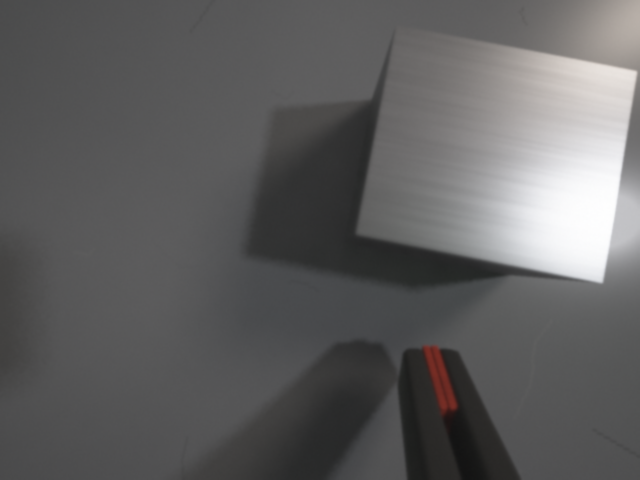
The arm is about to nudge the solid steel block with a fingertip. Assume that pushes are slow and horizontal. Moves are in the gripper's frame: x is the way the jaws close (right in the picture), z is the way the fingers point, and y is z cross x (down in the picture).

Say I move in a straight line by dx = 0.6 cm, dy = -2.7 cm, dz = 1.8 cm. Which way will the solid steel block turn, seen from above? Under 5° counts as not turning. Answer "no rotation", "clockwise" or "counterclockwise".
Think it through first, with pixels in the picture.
The push goes from (425, 364) to (450, 213).
In the picture, it goes mostly up.
The center of mass is at (463, 172). Projected to the push's height, it's at (458, 175).
The push's line passes through the center of mass.
Pushing up, through the center of mass, slides it with almost no turn.
Answer: no rotation
